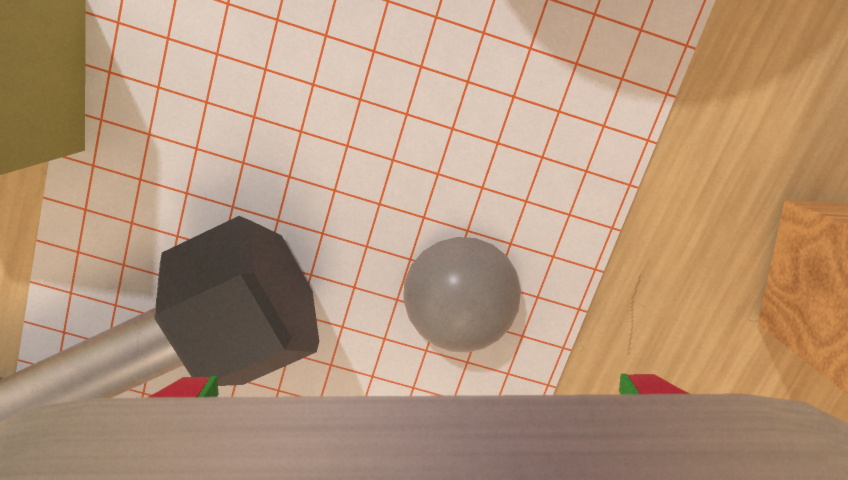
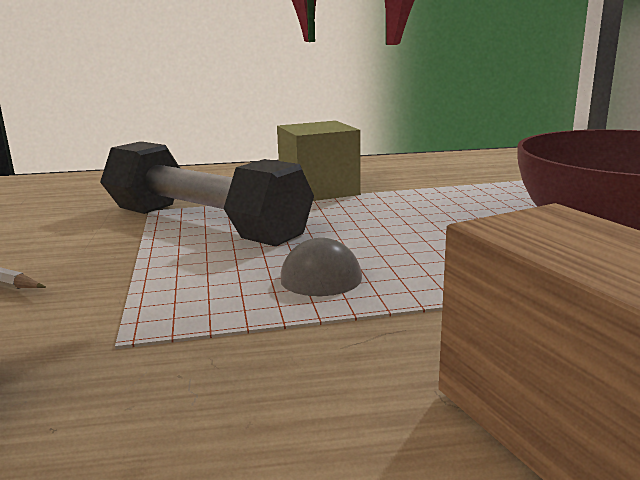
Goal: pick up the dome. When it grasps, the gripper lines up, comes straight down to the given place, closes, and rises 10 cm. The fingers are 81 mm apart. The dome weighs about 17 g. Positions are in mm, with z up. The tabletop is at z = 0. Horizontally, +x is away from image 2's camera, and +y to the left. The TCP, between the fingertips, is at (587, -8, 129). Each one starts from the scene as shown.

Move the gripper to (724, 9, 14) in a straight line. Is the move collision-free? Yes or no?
No

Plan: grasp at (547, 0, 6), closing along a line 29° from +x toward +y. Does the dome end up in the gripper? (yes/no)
yes

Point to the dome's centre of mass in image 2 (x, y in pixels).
(320, 264)
